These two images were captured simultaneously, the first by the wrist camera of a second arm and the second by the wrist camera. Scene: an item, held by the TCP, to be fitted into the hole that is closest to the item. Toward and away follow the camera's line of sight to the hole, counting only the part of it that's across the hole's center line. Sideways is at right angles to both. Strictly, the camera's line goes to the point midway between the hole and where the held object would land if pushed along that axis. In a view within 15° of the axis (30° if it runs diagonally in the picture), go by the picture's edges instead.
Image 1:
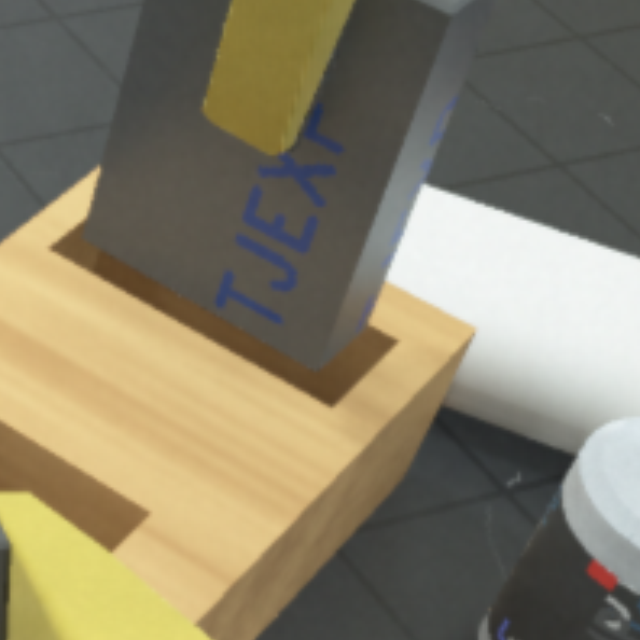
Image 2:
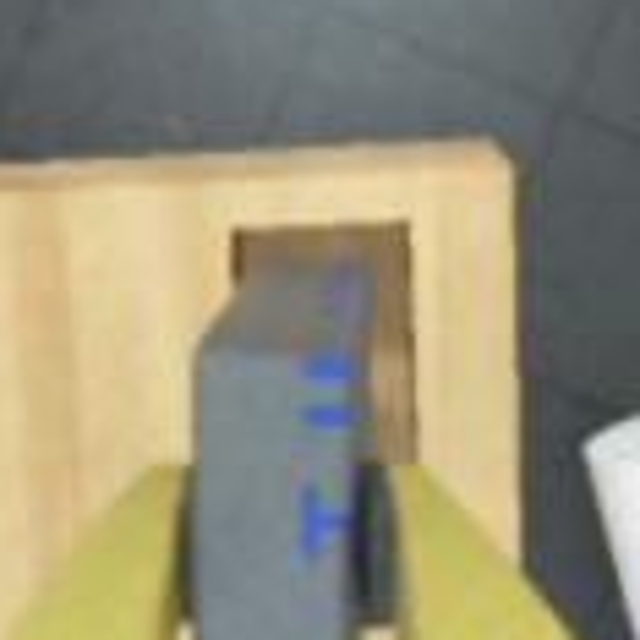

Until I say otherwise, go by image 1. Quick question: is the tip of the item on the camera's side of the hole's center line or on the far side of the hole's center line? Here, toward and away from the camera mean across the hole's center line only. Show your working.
Image 1: leading end at (219, 285), hole at (220, 293)
Image 2: leading end at (314, 427), hole at (327, 422)
Let g be the gap along the axis, d the offset away from image 1's camera, and s the offset to the right in image 1
s ≈ -0.5 mm
In image 1 it looks 1.1 mm out along the axis: 0.8 g + 0.6 d = 1.1
In image 2 it looks -1.5 mm across the axis (right is positive): 0.94 d + 0.35 s = -1.5
Solving: g = 2.4 mm, d = -1.4 mm
So: Camera's side
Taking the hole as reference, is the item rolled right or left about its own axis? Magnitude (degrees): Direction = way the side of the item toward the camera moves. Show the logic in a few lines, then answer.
Across its leading end, its midline runs from (110, 224) to (336, 350)
Matched to the hole, that would run from (106, 227) to (339, 347)
So it's rolled about 3° left
So: Left, 3°
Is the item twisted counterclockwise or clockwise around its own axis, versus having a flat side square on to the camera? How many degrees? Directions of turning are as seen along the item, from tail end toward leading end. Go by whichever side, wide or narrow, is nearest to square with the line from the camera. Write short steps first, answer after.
Across its leading end, its midline runs from (110, 224) to (336, 350)
Square to the camera, that would run from (90, 249) to (354, 323)
So it's rolled about 22° clockwise
So: Clockwise, 22°
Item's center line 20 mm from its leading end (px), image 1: (256, 174)
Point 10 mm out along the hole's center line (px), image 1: (241, 239)
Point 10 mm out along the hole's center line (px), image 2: (327, 444)
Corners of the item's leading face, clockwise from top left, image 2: (262, 263), (368, 264), (363, 586), (262, 582)
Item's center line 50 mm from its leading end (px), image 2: (277, 553)
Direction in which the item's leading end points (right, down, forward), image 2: [0.16, -0.19, 0.97]
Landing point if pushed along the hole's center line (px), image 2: (314, 422)
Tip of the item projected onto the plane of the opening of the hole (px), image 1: (214, 298)
